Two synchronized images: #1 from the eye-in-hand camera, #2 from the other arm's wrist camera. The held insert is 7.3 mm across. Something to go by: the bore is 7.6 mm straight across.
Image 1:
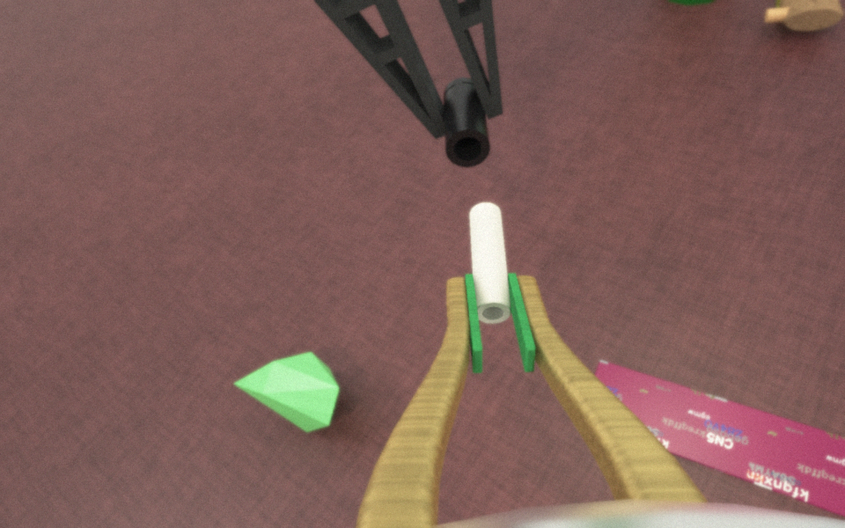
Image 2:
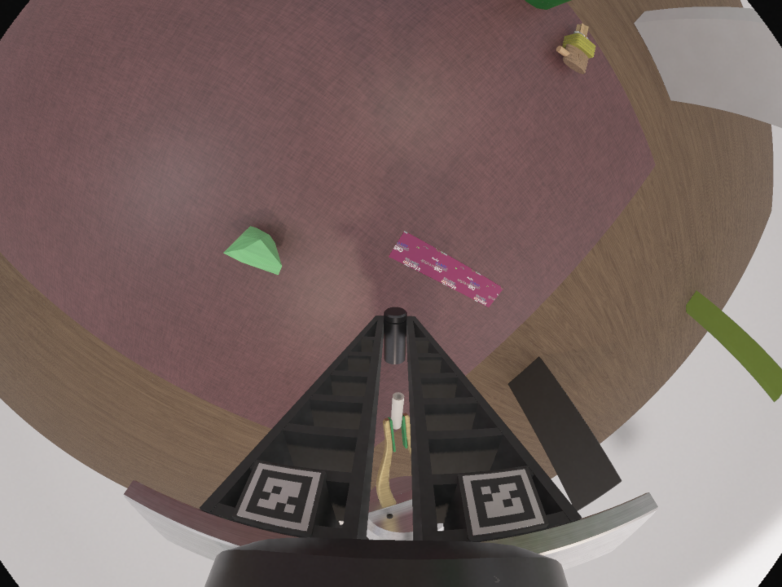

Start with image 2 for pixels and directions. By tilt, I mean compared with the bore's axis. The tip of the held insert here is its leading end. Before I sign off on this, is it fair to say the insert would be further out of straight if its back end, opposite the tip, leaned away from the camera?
Yes

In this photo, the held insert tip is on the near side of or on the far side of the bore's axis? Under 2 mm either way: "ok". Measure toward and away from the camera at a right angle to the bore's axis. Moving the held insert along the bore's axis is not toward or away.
ok
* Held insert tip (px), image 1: (485, 214)
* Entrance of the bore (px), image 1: (467, 149)
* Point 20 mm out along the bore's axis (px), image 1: (471, 194)
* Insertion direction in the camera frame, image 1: [0.00, -0.70, 0.71]
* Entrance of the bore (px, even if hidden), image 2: (394, 358)
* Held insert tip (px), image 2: (398, 396)
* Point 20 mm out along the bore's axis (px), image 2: (394, 384)
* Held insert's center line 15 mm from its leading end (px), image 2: (397, 412)
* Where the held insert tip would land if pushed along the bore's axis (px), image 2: (399, 358)
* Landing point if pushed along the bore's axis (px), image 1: (477, 144)
